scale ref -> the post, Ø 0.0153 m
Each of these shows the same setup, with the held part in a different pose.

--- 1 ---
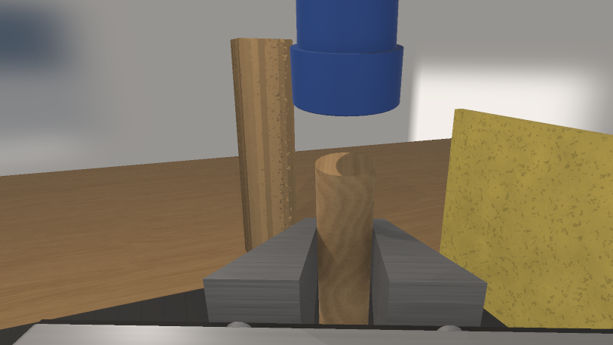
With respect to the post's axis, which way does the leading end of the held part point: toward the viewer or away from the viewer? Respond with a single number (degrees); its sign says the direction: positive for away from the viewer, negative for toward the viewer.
0

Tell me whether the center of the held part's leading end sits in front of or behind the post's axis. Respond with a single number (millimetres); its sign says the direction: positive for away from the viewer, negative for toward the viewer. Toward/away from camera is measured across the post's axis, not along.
0.0
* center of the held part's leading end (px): [346, 101]
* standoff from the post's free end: 15.6 mm

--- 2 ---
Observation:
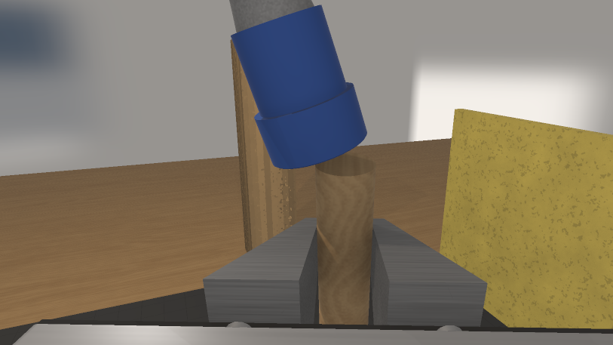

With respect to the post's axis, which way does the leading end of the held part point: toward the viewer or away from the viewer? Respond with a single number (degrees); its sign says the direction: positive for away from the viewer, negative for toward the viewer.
-3

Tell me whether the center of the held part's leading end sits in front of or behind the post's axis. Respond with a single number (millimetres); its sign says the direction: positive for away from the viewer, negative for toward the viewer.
1.6
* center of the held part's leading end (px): [319, 147]
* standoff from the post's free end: 3.8 mm

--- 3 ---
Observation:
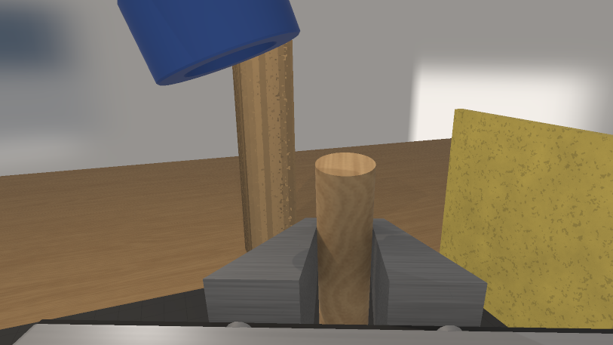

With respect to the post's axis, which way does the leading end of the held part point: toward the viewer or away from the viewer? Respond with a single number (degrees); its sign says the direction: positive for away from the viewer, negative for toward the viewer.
-11

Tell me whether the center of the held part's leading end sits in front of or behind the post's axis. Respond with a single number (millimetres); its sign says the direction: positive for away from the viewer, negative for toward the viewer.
-21.1
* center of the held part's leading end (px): [231, 59]
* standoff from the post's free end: 28.4 mm

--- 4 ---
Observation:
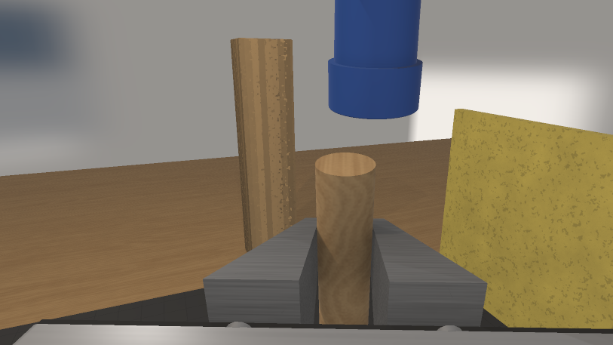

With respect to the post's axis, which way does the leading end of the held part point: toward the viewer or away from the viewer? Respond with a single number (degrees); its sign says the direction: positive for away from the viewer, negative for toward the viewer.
0

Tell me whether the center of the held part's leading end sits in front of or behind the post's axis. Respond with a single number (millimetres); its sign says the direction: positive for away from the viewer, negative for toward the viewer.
17.3
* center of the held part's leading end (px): [373, 106]
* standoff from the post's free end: 10.0 mm

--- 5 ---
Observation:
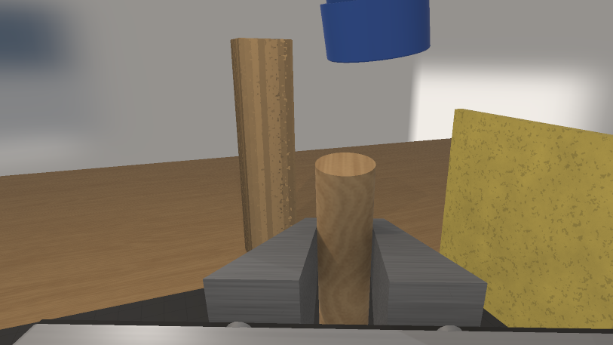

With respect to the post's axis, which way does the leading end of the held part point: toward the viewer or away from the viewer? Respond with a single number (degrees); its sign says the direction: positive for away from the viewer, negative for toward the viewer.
0

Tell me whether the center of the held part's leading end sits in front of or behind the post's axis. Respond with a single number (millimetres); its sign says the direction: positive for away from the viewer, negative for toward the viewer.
9.4
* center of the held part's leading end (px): [377, 52]
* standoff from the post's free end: 25.3 mm

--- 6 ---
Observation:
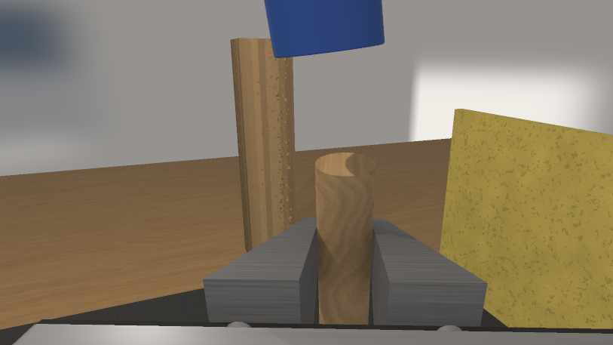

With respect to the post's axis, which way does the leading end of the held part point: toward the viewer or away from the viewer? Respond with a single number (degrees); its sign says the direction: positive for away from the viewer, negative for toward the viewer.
-5

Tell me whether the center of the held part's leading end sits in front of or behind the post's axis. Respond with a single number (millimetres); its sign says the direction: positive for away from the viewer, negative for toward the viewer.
1.3
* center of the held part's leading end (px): [329, 50]
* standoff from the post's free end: 26.7 mm

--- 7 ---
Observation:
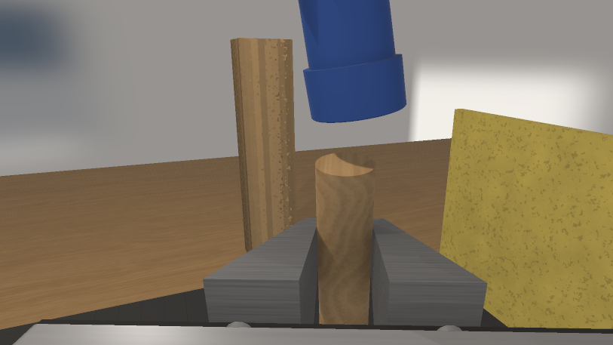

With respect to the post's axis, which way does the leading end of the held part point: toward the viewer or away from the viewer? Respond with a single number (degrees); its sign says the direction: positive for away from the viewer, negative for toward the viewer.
-5

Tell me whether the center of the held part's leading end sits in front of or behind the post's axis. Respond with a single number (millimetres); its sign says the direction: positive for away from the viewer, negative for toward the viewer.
9.6
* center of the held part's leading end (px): [358, 110]
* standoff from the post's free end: 10.8 mm

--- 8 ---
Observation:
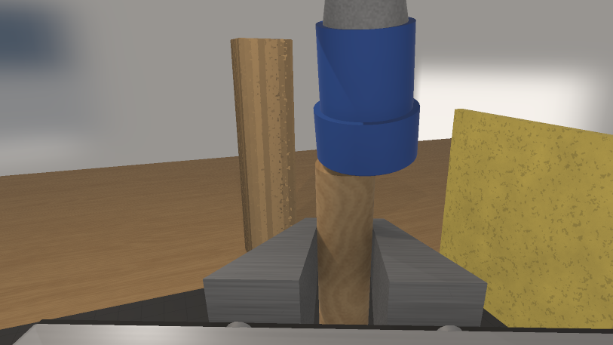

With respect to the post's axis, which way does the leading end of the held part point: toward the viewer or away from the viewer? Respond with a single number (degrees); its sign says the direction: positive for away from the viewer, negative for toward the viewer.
4

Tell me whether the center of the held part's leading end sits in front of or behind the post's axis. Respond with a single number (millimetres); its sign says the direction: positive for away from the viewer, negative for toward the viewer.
1.1
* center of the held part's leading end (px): [366, 153]
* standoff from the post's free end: 2.5 mm
